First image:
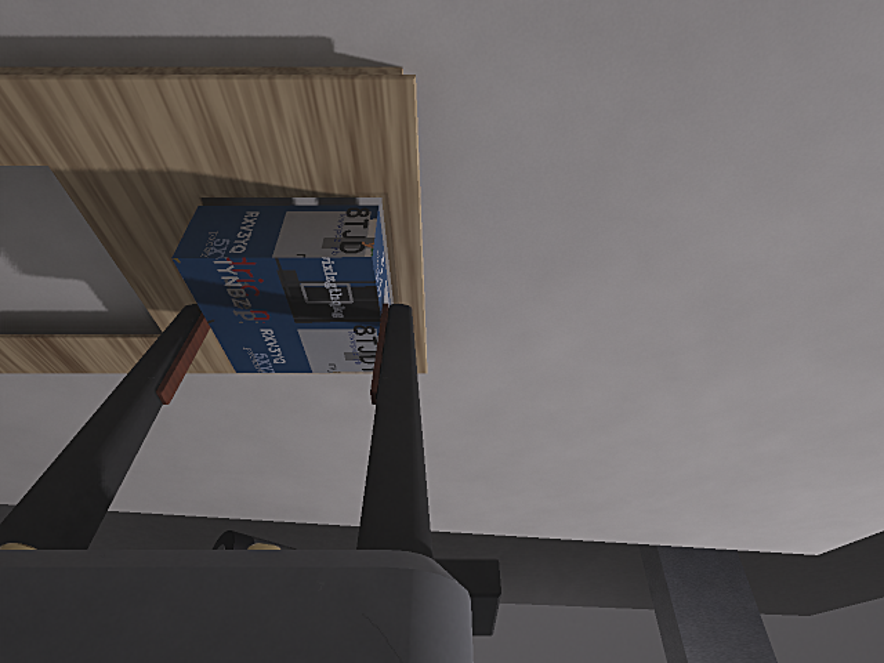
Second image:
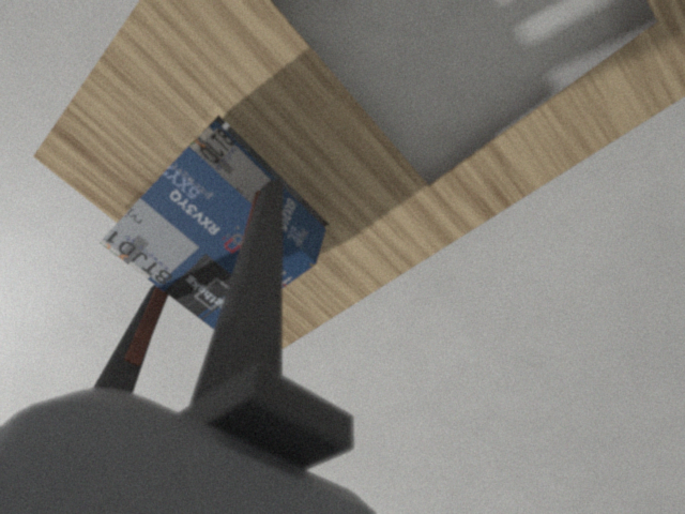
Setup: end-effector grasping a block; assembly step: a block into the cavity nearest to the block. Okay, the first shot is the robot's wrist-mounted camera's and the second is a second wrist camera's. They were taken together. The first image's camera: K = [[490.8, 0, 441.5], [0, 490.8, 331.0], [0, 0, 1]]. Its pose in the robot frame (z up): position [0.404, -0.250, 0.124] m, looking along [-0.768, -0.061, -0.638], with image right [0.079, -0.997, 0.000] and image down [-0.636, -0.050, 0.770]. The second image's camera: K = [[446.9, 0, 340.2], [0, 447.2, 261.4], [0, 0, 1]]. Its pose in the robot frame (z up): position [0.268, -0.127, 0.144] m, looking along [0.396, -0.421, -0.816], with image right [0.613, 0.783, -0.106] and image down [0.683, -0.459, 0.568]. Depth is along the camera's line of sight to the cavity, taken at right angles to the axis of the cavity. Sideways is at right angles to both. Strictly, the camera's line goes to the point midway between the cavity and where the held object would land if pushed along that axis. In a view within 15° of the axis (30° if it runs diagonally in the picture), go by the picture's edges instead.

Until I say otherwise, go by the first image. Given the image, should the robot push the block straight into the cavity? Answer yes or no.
Yes. It's lined up and straight, so guide it straight in.

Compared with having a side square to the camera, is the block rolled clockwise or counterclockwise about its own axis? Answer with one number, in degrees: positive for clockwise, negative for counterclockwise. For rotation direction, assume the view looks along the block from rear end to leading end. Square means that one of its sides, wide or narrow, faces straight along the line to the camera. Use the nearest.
-21
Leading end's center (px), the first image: (307, 271)
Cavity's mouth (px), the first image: (308, 266)
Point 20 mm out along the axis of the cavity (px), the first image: (296, 314)
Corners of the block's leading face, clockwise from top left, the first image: (198, 205), (378, 204), (392, 322), (251, 323)
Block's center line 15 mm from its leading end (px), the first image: (298, 307)
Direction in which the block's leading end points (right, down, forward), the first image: [-0.01, -0.77, 0.64]
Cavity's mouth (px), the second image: (229, 216)
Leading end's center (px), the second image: (227, 219)
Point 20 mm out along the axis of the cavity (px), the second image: (209, 247)
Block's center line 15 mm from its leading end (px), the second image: (212, 242)
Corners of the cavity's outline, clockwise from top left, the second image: (217, 115), (329, 225), (238, 294), (132, 207)
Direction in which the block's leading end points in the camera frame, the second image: [0.11, -0.57, 0.81]
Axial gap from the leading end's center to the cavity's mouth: 2.0 mm
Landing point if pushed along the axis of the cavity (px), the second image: (229, 216)
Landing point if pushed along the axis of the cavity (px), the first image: (308, 266)
